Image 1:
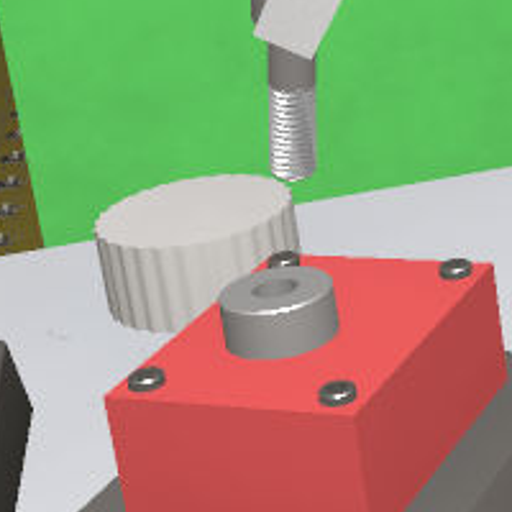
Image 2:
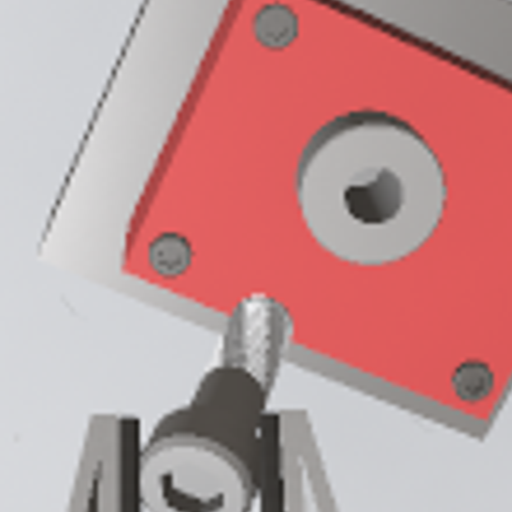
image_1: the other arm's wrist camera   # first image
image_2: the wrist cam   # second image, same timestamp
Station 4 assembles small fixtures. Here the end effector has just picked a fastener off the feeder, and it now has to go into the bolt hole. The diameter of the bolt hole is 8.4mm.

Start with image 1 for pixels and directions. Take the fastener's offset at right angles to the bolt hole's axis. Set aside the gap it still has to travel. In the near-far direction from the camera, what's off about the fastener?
It's too near the camera.
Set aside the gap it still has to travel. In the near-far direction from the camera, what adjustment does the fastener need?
Move it farther from the camera.
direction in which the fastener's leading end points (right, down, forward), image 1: [-0.05, 0.86, 0.51]
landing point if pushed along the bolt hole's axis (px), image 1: x=317, y=321
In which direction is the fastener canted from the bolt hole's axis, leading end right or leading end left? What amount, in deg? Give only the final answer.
left, 7 degrees
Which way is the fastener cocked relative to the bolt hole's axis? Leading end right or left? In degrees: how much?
left, 7 degrees
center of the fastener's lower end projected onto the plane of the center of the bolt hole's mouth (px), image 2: x=251, y=253
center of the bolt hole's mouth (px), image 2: x=374, y=195
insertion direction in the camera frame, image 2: [-0.02, -0.29, 0.96]
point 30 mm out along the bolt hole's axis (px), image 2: x=407, y=261
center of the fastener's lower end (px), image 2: x=262, y=322
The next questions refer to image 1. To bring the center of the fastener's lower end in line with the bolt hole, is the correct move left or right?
left
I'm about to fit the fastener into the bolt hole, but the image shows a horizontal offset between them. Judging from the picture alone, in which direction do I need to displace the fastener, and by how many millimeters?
Left, 6 mm.
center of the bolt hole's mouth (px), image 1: x=275, y=288
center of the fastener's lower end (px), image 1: x=293, y=169
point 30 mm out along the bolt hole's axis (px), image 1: x=249, y=131
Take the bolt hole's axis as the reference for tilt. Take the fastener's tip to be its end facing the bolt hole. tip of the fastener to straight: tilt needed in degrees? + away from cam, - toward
-15°
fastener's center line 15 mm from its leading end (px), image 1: x=292, y=92
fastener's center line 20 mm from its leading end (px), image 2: x=226, y=408
